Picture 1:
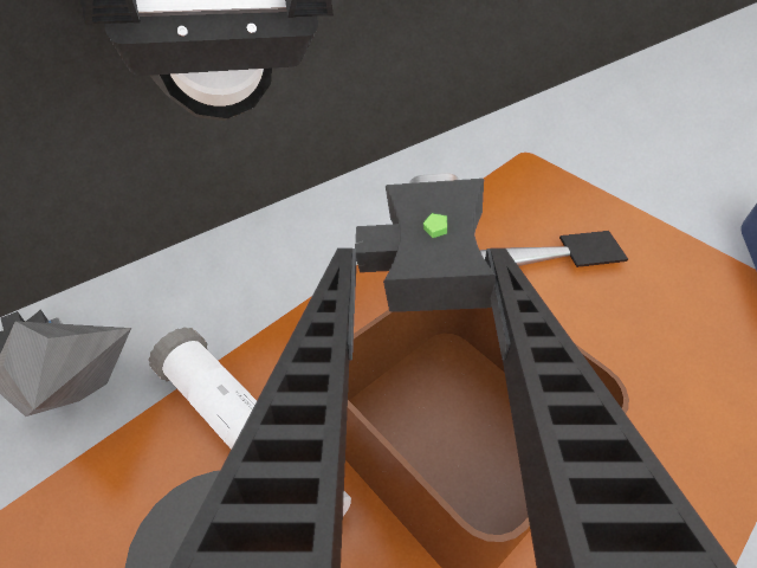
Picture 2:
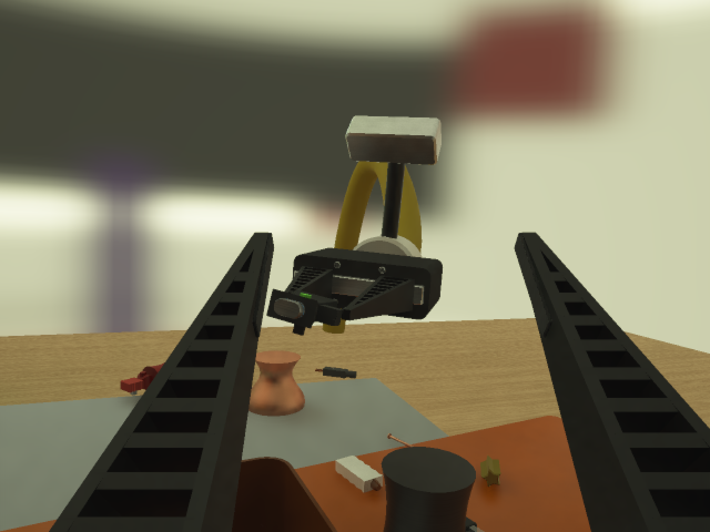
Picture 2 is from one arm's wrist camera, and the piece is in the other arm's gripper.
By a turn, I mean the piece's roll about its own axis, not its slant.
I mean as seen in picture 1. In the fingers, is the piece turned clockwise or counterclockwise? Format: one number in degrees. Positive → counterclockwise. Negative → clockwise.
+7
